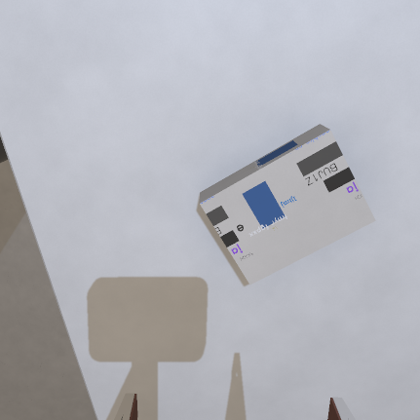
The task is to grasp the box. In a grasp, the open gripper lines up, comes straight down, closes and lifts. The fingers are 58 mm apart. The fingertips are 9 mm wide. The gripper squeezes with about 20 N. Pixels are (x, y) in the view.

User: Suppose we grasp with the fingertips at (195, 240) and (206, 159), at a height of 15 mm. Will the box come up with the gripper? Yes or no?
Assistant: No
